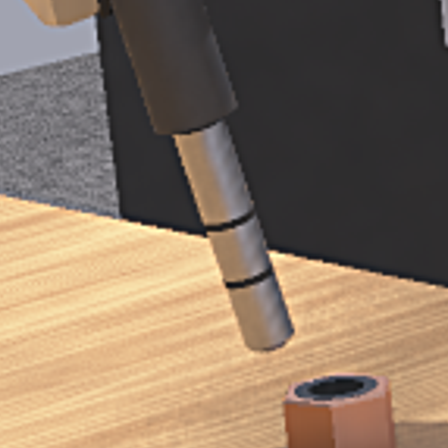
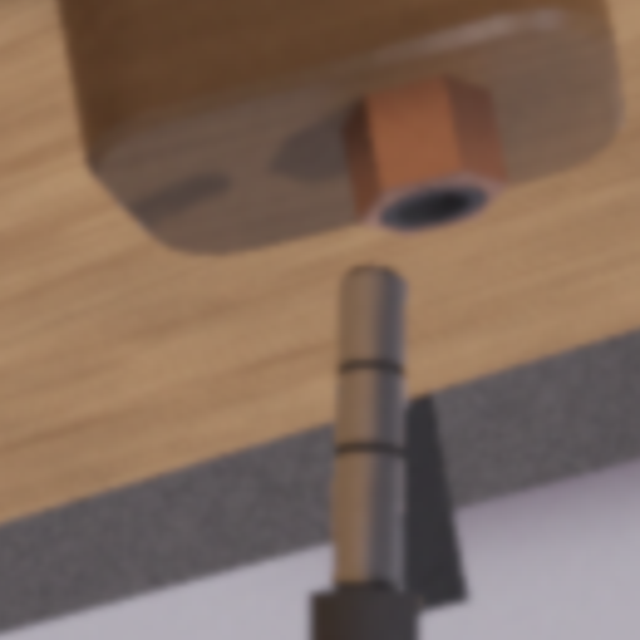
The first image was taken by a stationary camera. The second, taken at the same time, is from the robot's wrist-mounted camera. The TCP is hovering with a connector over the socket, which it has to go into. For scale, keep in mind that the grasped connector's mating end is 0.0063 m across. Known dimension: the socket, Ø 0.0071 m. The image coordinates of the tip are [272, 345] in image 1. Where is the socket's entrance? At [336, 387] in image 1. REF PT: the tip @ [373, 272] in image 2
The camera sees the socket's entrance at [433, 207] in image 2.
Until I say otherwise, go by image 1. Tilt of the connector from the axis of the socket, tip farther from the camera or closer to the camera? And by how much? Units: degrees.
farther, 3°
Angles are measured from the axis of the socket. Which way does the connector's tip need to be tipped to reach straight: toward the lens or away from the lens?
Toward the lens, by 3°.
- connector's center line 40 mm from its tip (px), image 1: [169, 39]
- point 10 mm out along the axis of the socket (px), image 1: [327, 309]
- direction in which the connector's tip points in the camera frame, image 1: [0.29, 0.88, 0.37]
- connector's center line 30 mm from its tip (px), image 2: [365, 596]
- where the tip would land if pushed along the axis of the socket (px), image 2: [361, 210]
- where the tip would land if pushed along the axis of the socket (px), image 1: [277, 391]
